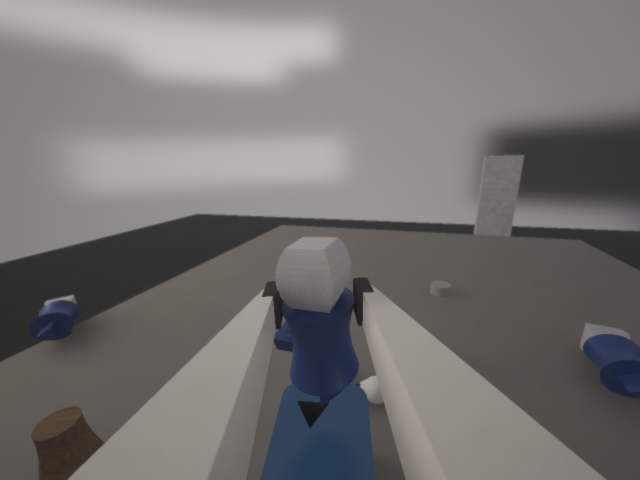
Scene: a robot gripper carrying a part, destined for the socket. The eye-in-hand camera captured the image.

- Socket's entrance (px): (312, 410)
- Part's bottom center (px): (327, 394)
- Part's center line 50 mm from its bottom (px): (319, 316)
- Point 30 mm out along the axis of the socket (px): (310, 370)
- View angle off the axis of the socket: 41.6 deg
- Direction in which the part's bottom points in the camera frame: [0.09, 0.96, 0.26]
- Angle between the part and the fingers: 91.0 deg
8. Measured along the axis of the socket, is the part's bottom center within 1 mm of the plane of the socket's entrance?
No
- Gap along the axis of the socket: 19.2 mm
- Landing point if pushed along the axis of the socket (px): (328, 419)
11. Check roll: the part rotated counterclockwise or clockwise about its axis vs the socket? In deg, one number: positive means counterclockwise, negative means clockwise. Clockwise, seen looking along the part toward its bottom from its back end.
-16.2
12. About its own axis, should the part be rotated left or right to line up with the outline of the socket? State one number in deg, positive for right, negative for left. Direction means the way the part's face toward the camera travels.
16.2
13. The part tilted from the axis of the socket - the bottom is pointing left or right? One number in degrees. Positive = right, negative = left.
2.9
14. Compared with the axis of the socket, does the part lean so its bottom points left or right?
Right
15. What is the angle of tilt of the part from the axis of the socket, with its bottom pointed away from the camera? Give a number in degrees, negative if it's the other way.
-1.5
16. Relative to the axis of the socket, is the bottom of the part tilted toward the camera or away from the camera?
Toward
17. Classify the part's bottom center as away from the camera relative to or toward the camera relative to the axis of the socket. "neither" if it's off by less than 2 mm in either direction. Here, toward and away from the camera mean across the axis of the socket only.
Toward
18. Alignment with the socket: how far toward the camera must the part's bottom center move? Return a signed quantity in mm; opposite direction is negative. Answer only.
-7.2
